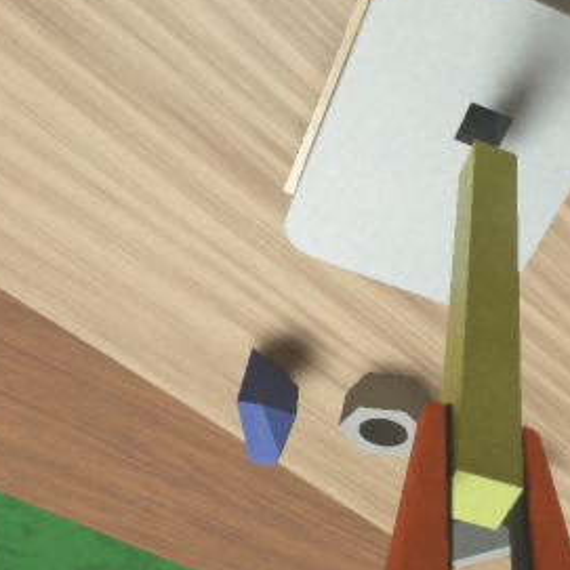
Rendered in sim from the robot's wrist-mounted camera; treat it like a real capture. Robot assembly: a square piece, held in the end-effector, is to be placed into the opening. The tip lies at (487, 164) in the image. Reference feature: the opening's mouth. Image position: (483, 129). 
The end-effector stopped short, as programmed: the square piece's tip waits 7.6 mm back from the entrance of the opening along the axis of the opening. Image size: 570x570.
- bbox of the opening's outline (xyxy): [453, 101, 514, 155]
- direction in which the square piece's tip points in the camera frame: [0.03, -0.56, 0.83]
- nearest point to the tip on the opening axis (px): (482, 147)
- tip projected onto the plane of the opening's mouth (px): (488, 146)
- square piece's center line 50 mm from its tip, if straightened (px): (483, 329)

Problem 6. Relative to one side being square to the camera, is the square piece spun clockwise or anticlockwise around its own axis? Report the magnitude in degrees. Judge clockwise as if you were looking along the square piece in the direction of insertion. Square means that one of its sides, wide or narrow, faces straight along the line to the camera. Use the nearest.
clockwise, 20°

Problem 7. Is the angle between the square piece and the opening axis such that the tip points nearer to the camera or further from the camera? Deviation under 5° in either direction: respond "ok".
ok

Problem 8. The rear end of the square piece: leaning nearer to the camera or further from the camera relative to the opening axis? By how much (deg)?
further, 1°

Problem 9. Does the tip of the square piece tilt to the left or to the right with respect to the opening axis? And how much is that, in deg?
0°

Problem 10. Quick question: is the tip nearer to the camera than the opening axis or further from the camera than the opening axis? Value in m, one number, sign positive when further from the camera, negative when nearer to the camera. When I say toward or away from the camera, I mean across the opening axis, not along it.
0.0039

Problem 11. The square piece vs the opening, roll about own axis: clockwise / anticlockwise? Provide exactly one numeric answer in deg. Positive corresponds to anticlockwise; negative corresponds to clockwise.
2

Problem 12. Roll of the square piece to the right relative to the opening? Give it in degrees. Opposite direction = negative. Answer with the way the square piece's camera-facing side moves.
-2
